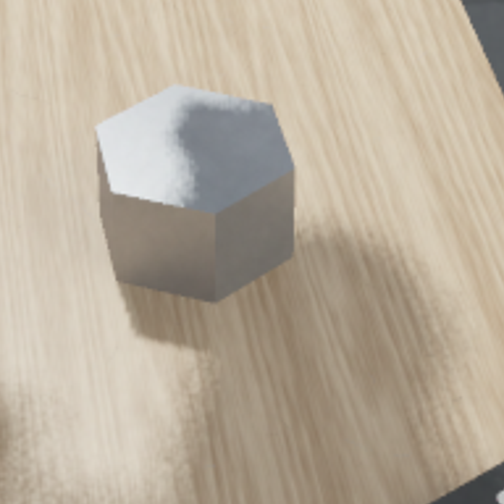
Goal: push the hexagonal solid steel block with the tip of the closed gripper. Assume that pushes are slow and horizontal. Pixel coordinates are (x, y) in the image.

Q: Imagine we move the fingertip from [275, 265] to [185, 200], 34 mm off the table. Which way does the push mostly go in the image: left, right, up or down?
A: left

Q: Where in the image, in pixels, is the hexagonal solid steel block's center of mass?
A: [194, 191]

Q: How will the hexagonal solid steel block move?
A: It slides, and turns clockwise by about 20° (seen from above).
